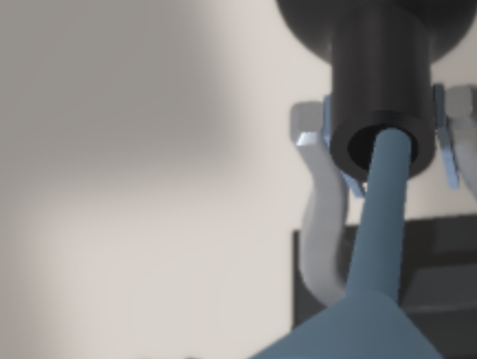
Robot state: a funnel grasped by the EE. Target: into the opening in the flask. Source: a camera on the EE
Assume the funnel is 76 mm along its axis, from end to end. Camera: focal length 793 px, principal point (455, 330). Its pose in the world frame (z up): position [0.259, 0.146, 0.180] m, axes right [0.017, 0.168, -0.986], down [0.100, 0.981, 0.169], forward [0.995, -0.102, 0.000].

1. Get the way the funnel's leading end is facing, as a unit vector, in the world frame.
[0.55, -0.81, -0.17]
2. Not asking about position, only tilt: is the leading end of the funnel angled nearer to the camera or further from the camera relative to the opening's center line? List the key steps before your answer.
Leading end at (393, 143)
30 mm back along its center line: (376, 260)
If it were straight, that would be at (398, 279)
The difference has a component of 16.9 px nearer to the camera
At about 3.48 px/mm, that's 16.9 / 3.48 = 4.9 mm
Its back end leans asin(4.9 / 30) = 9° that way, so its leading end points further from the camera
Answer: further
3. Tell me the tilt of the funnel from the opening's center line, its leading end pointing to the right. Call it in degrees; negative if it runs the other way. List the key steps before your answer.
Leading end at (393, 143)
30 mm back along its center line: (376, 260)
If it were straight, that would be at (398, 279)
The difference has a component of 21.2 px to the left
At about 6.17 px/mm, that's 21.2 / 6.17 = 3.4 mm
Its back end leans asin(3.4 / 30) = 7° that way, so its leading end points to the right
Answer: 7
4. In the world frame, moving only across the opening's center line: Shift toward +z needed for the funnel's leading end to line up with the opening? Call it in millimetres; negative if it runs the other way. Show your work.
Move to the right ≈ -1.9 mm, along [0.09, 0.13, -0.99]
Move further from the camera ≈ 5.4 mm, along [0.91, 0.39, 0.13]
z: -1.9 × -0.99 + 5.4 × 0.13 = 2.6 mm
Answer: 2.6
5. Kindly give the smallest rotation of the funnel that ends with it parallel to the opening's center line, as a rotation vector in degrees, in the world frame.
[-5, -1, -10]
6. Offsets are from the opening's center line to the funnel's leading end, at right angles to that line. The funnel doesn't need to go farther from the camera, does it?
Yes, it does.
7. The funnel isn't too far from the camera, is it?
No, it isn't.
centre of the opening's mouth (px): (383, 149)
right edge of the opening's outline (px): (419, 149)
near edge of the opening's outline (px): (382, 123)
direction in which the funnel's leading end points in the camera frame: [0.04, -0.77, 0.63]
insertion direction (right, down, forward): [-0.07, -0.87, 0.50]
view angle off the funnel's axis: 38°
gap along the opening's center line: 3.5 mm
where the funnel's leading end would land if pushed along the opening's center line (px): (392, 129)
